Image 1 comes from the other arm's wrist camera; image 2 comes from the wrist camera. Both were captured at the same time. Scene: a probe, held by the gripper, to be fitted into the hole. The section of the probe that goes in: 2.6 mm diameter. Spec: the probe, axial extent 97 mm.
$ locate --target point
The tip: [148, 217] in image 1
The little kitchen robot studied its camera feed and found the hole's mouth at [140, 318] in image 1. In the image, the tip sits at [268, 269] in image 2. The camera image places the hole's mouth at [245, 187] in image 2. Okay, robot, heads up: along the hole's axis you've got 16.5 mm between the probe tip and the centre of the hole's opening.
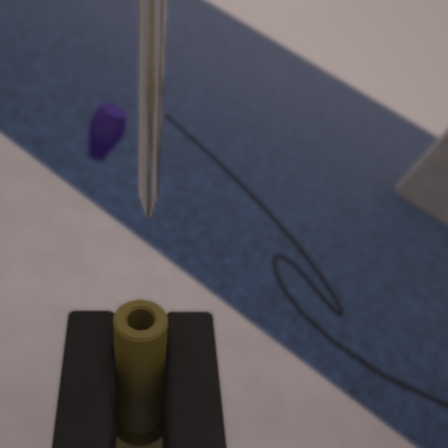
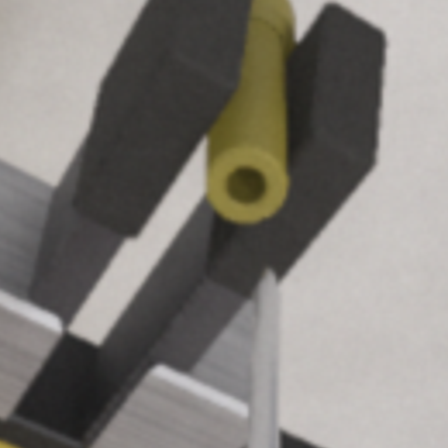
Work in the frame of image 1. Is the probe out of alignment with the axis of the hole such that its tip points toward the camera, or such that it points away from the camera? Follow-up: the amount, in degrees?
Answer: 3° away
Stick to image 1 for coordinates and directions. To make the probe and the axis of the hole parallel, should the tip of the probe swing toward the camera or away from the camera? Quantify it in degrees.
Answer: 3° toward
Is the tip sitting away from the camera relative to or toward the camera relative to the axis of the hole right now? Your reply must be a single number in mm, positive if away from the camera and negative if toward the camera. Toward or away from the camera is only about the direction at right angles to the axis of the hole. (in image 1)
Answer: 2.8
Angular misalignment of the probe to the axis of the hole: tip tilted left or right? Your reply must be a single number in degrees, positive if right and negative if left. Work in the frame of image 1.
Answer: 0
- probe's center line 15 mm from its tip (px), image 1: [150, 111]
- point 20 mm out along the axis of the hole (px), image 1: [141, 208]
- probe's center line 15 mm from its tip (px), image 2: [265, 378]
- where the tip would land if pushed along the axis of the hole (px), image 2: [267, 169]
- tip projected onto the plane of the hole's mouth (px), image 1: [146, 304]
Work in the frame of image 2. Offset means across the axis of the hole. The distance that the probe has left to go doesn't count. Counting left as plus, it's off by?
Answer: -2.2 mm
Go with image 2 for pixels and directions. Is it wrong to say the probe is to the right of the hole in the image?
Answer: No
